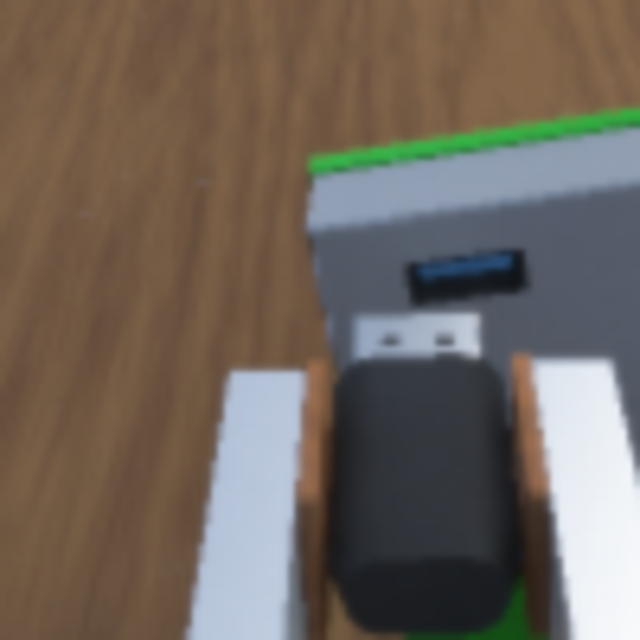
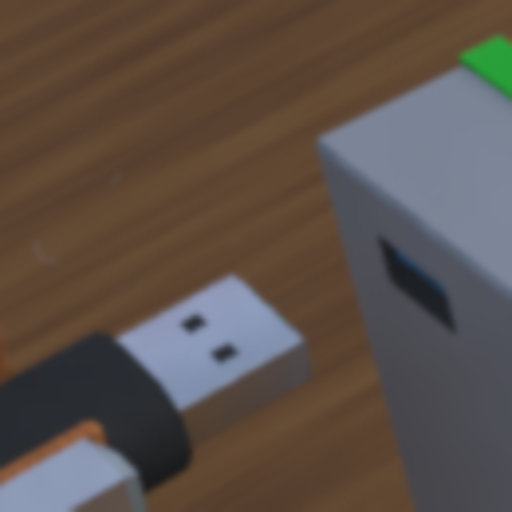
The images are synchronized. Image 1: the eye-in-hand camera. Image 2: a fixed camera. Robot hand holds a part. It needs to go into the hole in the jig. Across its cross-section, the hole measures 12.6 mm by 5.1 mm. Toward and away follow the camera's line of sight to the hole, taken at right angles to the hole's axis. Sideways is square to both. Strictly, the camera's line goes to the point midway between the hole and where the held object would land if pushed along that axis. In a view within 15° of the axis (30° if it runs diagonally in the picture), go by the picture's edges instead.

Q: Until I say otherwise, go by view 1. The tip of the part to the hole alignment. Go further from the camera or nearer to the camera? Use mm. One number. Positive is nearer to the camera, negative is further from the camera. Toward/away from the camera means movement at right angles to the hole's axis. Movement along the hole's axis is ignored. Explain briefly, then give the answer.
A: View 1: tip at (417, 333), hole at (467, 277)
View 2: tip at (274, 324), hole at (417, 284)
Let g be the gap along the axis, d the offset away from view 1's camera, and s the offset to the right in view 1
s ≈ -5.0 mm
In view 1 it looks 5.6 mm out along the axis: 0.43 g + 0.9 d + 0.03 s = 5.6
In view 2 it looks 11.8 mm out along the axis: 0.96 g + 0.2 d - 0.21 s = 11.8
Solving: g = 11.0 mm, d = 1.2 mm
So: 1.2

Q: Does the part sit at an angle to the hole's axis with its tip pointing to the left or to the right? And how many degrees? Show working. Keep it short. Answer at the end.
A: Tip at (417, 333)
30 mm back along its center line: (422, 499)
If it were straight, that would be at (409, 496)
The difference has a component of 13.4 px to the right
At about 11.8 px/mm, that's 13.4 / 11.8 = 1.1 mm
Its back end leans asin(1.1 / 30) = 2° that way, so its tip points to the left
So: left, 2°

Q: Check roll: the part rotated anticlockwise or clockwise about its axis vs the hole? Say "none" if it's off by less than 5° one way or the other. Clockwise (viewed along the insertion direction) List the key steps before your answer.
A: Across its tip, its midline runs from (356, 335) to (477, 331)
Matched to the hole, that would run from (357, 342) to (476, 324)
So it's rolled about 8° clockwise
So: clockwise

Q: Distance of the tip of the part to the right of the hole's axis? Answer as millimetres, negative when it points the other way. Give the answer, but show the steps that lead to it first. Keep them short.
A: Tip at (417, 333), hole at (467, 277)
Gap along the axis ≈ 11.0 mm
Pushed straight in, it lands at (419, 285)
Its miss has a component of 47.6 px to the left
Scale that way ≈ 9.56 px/mm
Offset = 47.6 / 9.56 = 5.0 mm
So: -5.0
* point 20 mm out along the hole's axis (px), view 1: (467, 368)
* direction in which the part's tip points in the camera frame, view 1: [0.06, -0.46, 0.89]
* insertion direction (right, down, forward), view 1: [0.09, -0.45, 0.89]
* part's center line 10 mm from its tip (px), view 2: (167, 385)
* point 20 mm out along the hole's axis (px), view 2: (202, 397)
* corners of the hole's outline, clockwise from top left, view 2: (376, 232), (445, 287), (458, 337), (389, 281)
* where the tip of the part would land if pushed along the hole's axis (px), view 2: (390, 264)
